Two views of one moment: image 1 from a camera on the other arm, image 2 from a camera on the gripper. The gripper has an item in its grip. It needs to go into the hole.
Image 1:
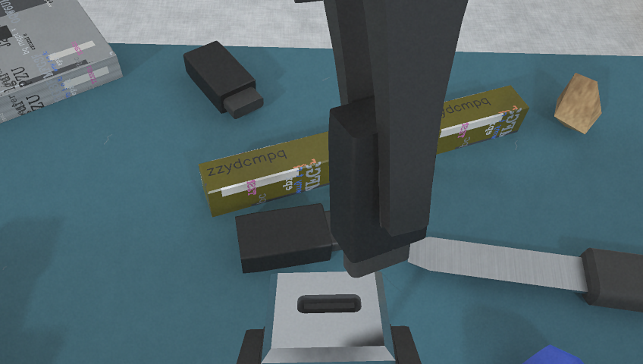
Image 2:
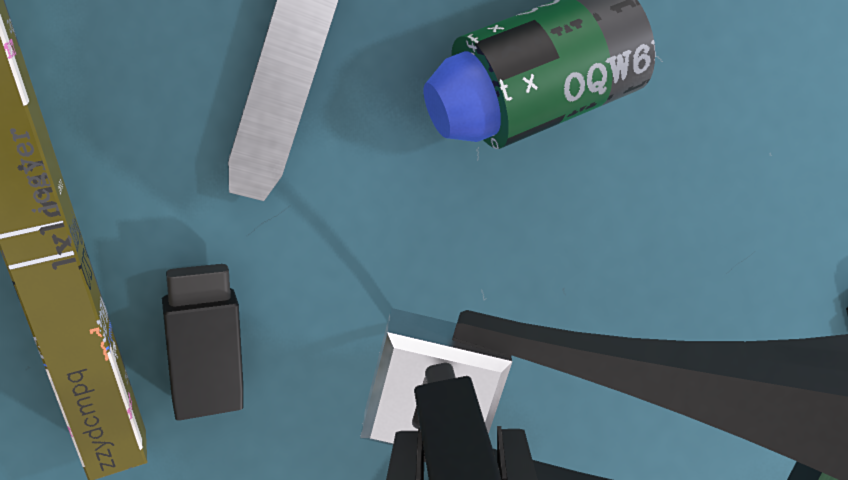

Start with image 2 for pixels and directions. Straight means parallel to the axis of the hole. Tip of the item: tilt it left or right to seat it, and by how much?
Right by 7°
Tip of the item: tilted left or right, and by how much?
Left by 7°
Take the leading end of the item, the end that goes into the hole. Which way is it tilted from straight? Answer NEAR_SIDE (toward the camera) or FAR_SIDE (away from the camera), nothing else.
NEAR_SIDE
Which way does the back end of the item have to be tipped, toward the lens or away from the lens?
Toward the lens
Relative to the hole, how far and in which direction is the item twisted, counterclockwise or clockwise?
It's twisted 23° counterclockwise.
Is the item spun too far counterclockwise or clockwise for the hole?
Counterclockwise
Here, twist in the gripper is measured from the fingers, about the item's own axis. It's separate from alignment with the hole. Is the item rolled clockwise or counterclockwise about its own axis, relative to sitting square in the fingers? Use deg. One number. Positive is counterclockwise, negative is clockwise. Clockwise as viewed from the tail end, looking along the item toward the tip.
7
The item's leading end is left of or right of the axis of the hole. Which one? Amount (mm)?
2.8 mm right
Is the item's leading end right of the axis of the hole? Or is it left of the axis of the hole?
right
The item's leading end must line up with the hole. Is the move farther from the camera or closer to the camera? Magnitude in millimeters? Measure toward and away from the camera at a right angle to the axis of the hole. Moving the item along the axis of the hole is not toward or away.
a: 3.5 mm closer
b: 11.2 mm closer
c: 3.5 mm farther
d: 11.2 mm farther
d
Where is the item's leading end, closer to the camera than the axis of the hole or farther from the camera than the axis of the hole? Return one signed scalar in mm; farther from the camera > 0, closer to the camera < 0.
-11.2
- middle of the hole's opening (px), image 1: (329, 303)
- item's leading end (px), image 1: (376, 260)
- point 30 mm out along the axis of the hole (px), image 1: (327, 204)
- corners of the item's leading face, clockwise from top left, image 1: (340, 262), (398, 242), (411, 258), (352, 280)
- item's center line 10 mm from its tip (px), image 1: (377, 230)
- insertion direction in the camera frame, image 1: [0.02, 0.86, 0.51]
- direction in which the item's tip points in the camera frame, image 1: [0.03, 0.78, 0.62]
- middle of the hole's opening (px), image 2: (430, 403)
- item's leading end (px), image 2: (443, 393)
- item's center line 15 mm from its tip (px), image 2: (453, 436)
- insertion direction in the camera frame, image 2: [0.02, -0.34, 0.94]
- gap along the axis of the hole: 13.6 mm
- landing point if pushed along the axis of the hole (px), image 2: (443, 362)
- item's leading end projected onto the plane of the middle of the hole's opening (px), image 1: (374, 302)
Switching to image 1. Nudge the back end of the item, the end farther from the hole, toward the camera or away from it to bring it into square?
Away from it
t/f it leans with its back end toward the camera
true
